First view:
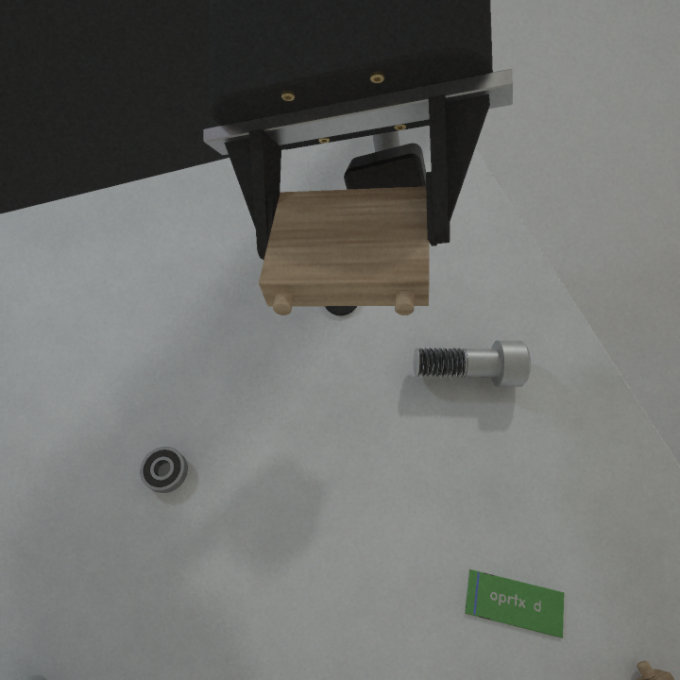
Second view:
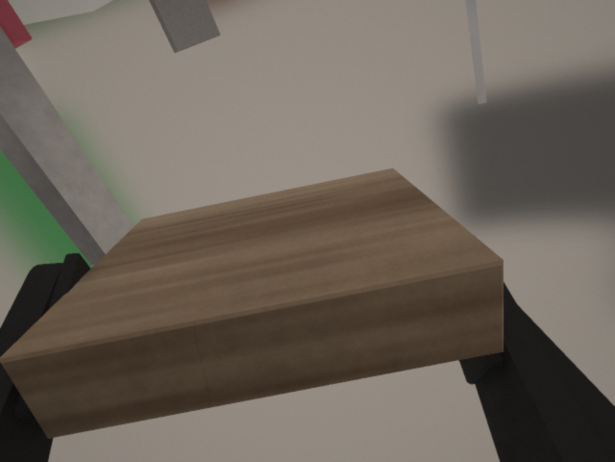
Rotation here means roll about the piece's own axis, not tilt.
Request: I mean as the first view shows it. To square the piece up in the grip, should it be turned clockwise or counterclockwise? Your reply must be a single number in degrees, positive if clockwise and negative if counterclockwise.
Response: -9
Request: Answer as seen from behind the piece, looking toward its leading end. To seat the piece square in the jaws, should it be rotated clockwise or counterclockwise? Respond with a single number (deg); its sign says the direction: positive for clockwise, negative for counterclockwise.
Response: 9
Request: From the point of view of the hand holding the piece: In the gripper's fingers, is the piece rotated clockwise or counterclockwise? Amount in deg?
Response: counterclockwise, 9 degrees
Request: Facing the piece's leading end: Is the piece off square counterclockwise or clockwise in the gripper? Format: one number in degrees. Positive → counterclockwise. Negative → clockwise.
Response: -9
